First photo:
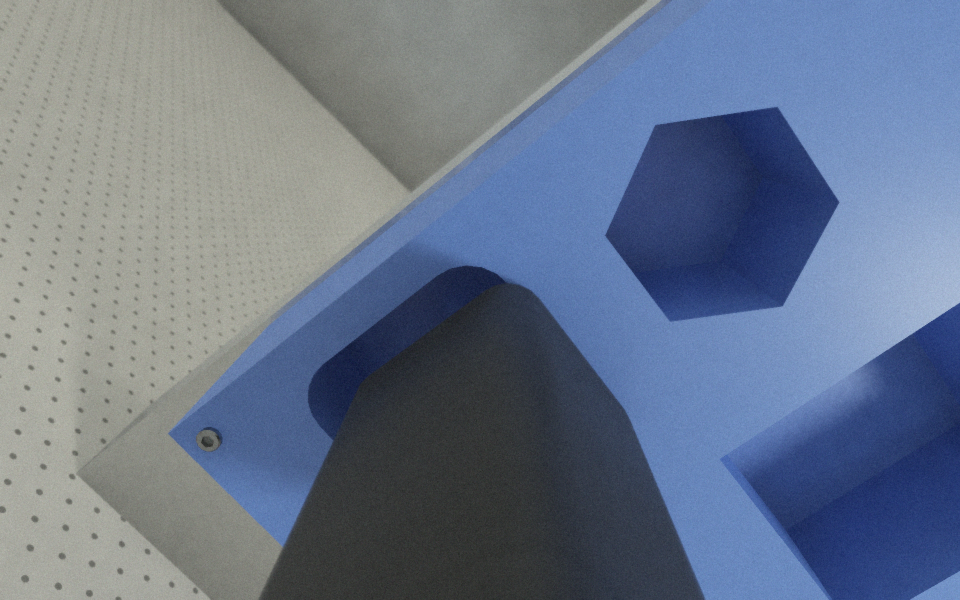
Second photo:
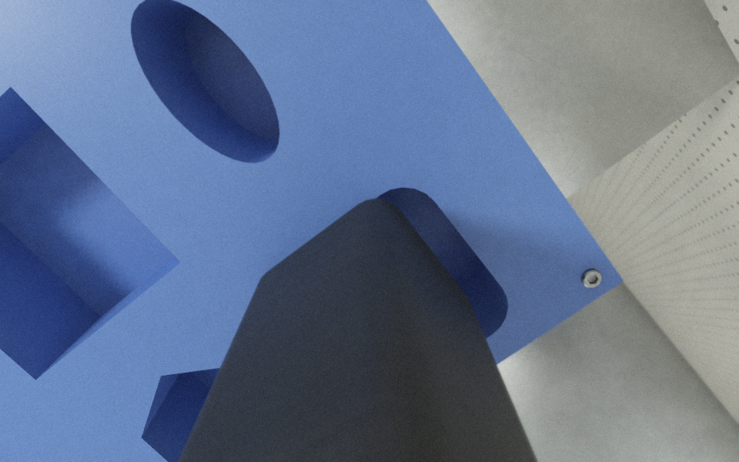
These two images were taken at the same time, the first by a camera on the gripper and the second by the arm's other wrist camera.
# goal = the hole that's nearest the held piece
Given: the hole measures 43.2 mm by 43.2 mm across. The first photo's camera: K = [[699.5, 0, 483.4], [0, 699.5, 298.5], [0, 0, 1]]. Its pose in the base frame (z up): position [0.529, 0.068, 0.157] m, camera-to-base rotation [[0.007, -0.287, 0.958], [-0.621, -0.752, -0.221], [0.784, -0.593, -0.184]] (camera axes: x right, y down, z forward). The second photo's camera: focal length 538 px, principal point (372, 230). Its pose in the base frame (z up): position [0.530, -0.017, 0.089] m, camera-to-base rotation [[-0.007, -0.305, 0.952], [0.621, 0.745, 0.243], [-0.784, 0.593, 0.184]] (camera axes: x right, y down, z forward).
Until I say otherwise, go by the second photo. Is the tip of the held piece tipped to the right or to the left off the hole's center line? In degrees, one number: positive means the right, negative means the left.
0
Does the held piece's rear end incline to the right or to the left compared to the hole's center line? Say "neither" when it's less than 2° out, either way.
neither
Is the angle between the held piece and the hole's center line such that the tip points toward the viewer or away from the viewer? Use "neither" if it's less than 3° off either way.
neither
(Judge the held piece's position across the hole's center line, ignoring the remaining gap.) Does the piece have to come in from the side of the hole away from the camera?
No
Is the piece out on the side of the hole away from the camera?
No
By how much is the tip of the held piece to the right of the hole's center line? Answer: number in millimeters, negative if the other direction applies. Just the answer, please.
-6.4
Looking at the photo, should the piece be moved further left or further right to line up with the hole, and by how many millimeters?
Further right, 6.4 mm
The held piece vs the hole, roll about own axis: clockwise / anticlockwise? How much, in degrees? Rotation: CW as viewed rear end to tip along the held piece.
Clockwise, 1°
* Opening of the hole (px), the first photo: (457, 410)
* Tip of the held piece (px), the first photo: (493, 416)
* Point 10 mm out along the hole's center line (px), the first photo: (454, 437)
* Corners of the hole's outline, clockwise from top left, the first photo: (287, 392), (476, 245), (625, 428), (440, 554)
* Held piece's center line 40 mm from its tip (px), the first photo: (492, 559)
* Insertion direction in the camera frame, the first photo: [0.01, -0.29, 0.96]
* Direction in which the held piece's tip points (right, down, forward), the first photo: [0.02, -0.28, 0.96]
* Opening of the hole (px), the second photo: (392, 300)
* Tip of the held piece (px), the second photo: (365, 302)
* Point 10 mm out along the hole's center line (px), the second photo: (394, 320)
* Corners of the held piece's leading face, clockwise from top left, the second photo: (244, 288), (381, 186), (482, 316), (350, 403)
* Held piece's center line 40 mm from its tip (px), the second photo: (365, 415)
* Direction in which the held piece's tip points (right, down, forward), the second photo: [-0.02, -0.32, 0.95]
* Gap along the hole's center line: 1.7 mm
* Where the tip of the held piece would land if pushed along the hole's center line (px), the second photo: (365, 299)
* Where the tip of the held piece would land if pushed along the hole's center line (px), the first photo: (493, 412)
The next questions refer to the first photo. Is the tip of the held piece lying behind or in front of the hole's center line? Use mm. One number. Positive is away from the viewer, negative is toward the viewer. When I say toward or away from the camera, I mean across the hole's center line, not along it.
0.1
